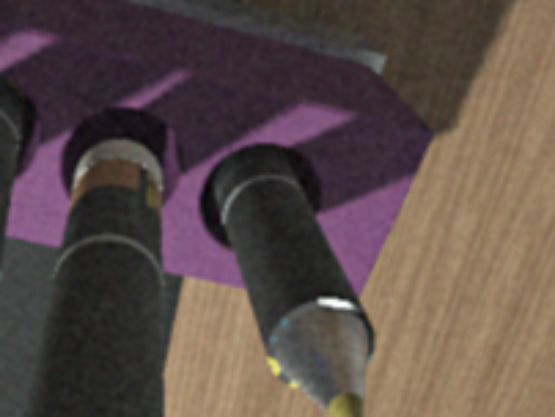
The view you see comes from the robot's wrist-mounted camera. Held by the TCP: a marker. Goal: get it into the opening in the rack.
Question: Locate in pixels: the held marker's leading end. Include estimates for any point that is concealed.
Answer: (119, 179)

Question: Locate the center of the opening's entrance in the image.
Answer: (122, 167)

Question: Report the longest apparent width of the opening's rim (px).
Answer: 122

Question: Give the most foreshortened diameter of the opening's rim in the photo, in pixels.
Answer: 114

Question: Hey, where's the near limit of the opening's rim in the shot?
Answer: (115, 108)

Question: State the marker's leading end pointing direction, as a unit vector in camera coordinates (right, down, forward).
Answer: [0.06, -0.49, 0.87]

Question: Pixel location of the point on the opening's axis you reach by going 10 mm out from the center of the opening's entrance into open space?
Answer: (124, 187)

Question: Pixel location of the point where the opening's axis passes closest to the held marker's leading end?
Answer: (123, 180)

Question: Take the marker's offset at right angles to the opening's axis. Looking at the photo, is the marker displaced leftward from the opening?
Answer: Yes

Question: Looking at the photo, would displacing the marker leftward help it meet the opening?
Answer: No

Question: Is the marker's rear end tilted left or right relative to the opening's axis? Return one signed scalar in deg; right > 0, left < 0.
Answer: -4

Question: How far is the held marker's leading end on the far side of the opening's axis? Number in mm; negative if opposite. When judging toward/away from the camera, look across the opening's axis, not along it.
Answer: 0

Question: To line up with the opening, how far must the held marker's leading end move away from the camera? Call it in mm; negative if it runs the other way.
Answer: 0

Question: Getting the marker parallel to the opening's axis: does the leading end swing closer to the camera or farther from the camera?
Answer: closer

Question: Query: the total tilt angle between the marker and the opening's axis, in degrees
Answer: 5
